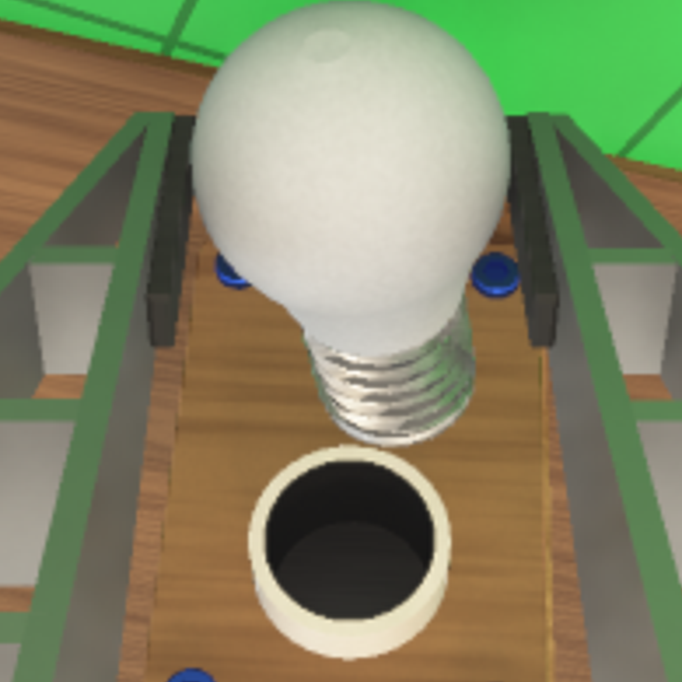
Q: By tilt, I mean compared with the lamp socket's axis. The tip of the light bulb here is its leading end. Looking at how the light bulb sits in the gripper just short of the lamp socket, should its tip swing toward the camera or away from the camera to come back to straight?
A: Its tip should swing 6° away from the camera.
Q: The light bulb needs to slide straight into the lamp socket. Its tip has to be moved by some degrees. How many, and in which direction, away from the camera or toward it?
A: 6 degrees, away from the camera.
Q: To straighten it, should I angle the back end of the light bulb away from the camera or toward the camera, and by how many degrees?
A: Toward the camera, 6 degrees
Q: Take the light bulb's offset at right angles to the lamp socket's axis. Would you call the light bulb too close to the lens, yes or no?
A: No
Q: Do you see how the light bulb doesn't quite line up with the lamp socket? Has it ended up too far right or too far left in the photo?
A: It's ended up too far right.
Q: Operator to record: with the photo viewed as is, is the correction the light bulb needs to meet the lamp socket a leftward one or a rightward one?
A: Leftward
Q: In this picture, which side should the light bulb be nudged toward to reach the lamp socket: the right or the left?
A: It should be nudged toward the left.
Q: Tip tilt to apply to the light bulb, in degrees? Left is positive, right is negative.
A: +7°
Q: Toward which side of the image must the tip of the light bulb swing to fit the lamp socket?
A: Left
